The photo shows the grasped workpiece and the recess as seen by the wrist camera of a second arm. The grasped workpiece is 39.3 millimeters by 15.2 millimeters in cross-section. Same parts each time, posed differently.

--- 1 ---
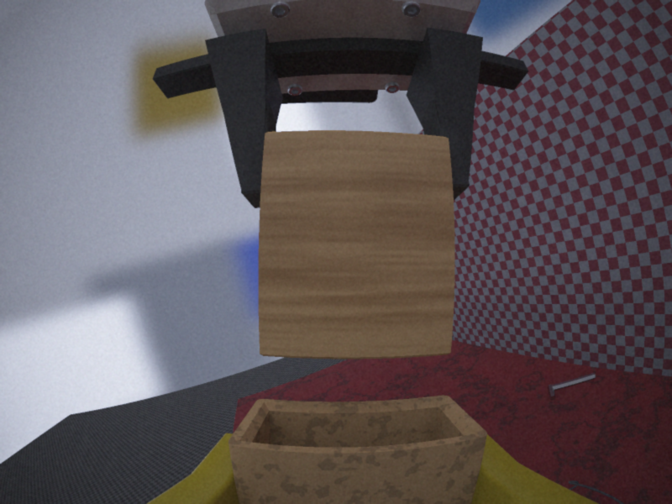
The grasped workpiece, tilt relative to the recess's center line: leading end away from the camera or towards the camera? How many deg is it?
away, 4.5°
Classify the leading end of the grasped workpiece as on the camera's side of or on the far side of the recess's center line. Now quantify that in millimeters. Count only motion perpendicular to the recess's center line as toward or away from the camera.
far side, 8.5 mm
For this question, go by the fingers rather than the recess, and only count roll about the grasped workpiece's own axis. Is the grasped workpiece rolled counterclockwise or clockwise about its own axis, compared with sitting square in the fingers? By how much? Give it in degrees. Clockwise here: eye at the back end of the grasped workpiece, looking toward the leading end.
clockwise, 0.3°
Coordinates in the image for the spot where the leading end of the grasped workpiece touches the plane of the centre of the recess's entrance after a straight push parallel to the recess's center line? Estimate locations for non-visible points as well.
(354, 406)

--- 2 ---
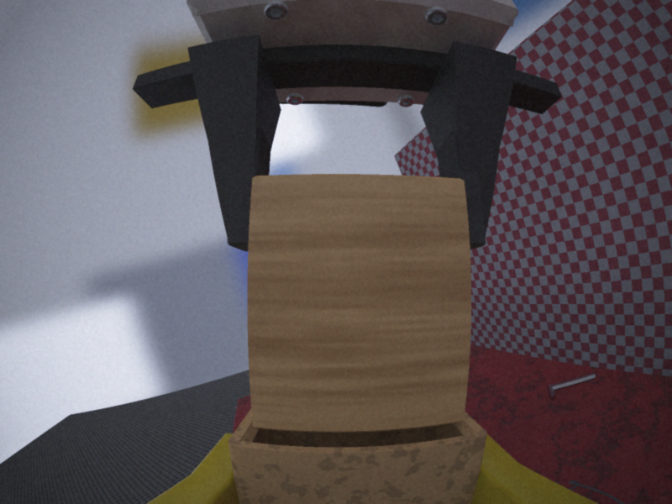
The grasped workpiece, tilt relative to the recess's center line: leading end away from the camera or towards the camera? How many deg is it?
0.0°
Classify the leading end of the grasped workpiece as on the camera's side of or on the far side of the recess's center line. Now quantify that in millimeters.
0.0 mm
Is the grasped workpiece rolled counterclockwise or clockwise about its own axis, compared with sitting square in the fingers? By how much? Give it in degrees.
0.0°
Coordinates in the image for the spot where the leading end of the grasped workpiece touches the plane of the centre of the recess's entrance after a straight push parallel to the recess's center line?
(358, 422)

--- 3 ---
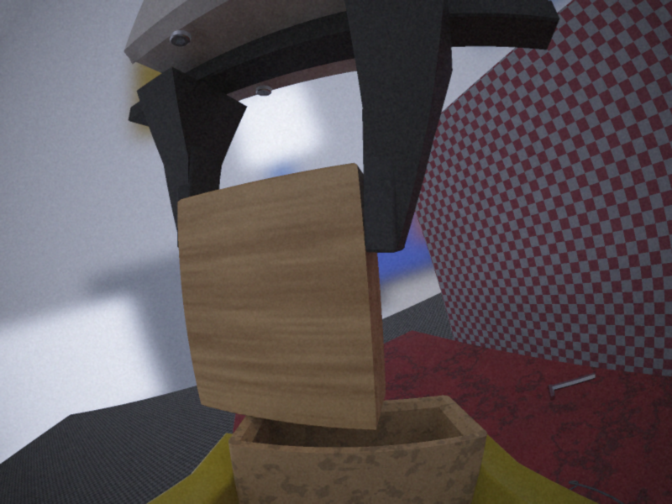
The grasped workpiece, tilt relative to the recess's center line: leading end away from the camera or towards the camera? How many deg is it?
away, 4.9°
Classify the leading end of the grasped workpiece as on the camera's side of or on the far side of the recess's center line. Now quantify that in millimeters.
far side, 5.1 mm
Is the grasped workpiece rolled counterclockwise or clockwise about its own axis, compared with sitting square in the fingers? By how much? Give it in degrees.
counterclockwise, 6.4°
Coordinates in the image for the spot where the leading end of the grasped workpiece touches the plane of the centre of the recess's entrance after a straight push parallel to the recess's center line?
(291, 413)

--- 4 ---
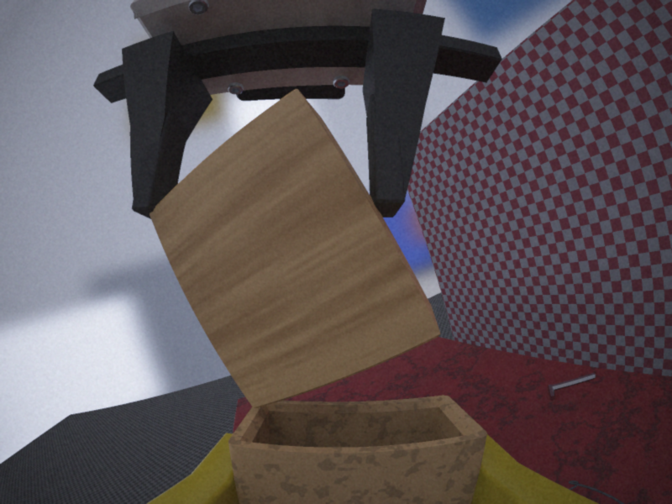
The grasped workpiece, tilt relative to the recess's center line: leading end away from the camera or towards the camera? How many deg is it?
away, 7.4°
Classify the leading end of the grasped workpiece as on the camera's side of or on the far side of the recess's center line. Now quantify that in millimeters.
far side, 0.3 mm
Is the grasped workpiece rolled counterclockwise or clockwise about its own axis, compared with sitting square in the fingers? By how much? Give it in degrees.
clockwise, 14.6°
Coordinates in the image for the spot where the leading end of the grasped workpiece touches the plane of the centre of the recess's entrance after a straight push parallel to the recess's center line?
(343, 422)

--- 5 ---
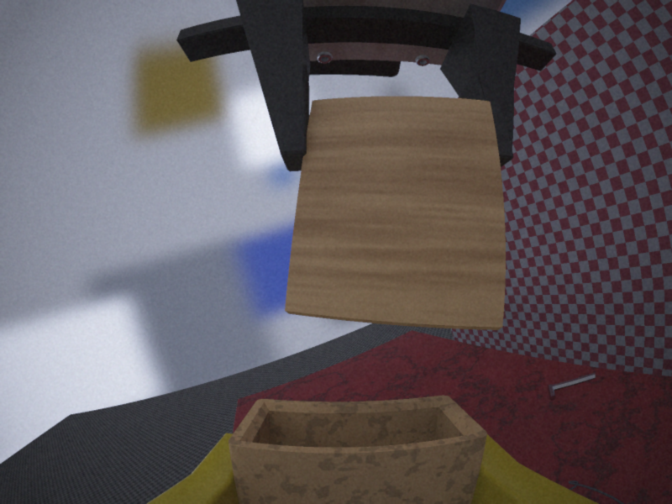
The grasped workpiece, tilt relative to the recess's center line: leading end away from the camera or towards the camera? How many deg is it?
towards, 2.6°
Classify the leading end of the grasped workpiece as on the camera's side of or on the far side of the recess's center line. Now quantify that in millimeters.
far side, 1.4 mm
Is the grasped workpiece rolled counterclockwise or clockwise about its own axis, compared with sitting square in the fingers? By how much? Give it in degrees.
clockwise, 12.9°
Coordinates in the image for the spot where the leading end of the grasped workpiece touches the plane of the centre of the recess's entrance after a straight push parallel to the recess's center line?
(390, 420)
